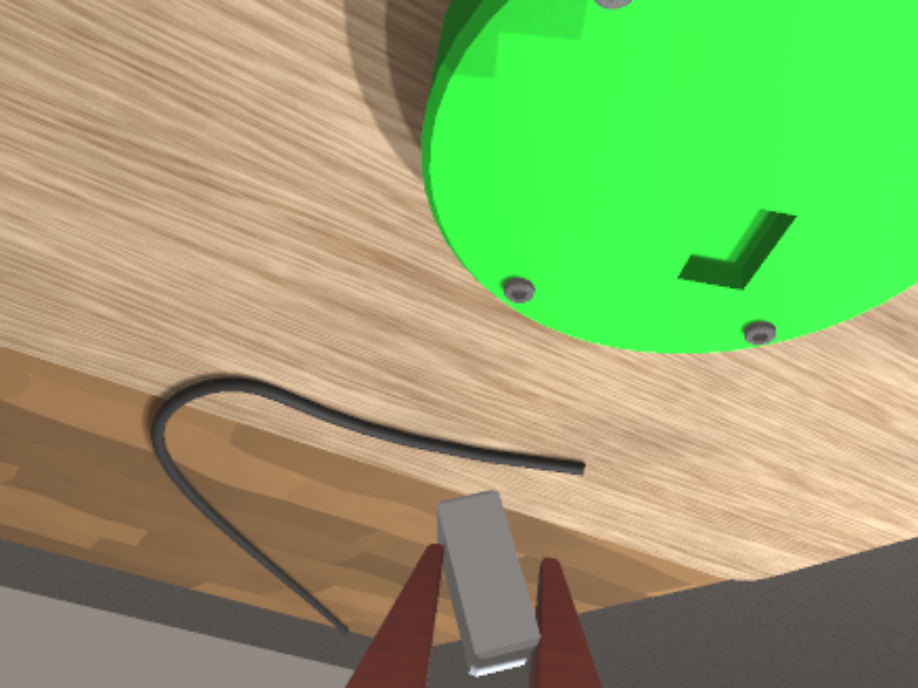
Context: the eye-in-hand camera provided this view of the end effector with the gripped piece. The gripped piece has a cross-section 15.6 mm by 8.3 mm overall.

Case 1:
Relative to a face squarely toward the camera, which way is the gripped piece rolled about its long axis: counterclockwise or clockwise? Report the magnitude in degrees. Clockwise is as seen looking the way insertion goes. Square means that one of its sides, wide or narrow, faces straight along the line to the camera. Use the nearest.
7° clockwise
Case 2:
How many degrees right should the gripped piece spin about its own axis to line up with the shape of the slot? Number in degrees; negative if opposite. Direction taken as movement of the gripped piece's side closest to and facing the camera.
+5
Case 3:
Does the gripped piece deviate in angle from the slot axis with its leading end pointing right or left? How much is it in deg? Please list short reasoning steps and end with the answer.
Leading end at [464, 513]
20 mm back along its center line: [502, 654]
If it were straight, that would be at [446, 656]
The difference has a component of 52.4 px right
At about 7.64 px/mm, that's 52.4 / 7.64 = 6.9 mm
Its tail end leans asin(6.9 / 20) = 20° that way, so its leading end points left
=> 20° left
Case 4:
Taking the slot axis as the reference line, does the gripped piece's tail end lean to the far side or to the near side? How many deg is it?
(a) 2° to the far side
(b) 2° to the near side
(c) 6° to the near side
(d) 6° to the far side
d
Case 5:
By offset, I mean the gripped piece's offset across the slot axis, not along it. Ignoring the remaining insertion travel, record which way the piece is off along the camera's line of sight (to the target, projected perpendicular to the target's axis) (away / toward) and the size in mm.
Toward, 18.1 mm
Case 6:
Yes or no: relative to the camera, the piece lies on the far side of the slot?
No
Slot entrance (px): [733, 249]
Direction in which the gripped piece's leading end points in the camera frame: [-0.24, -0.89, 0.38]
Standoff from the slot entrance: 63.0 mm
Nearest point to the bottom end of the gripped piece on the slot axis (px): [747, 573]
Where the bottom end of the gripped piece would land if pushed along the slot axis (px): [506, 181]
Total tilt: 21°
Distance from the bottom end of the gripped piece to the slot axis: 44.4 mm
